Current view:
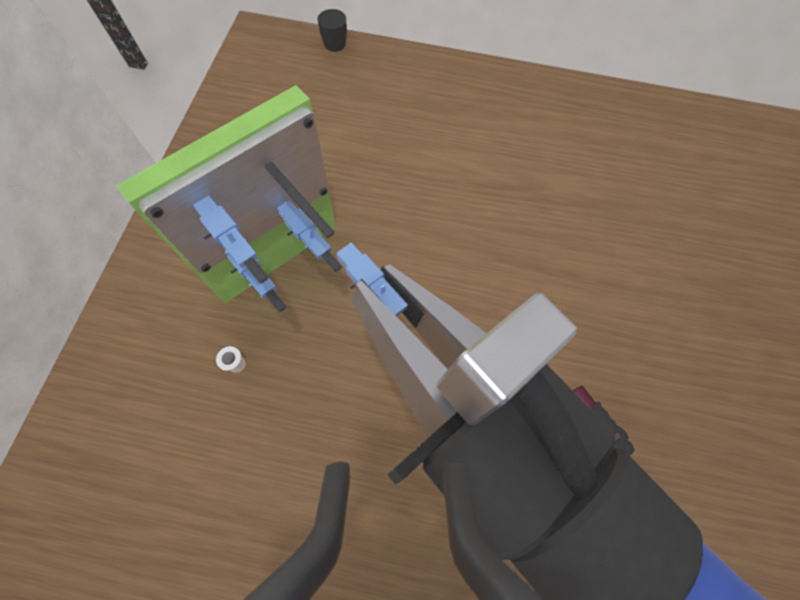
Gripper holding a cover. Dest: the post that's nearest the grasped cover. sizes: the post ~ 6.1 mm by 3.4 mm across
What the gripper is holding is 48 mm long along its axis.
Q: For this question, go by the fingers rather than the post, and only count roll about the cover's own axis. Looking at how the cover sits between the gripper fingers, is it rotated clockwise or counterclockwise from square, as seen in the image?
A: Counterclockwise
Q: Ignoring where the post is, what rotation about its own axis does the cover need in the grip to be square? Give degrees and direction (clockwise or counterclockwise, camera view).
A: 14° clockwise
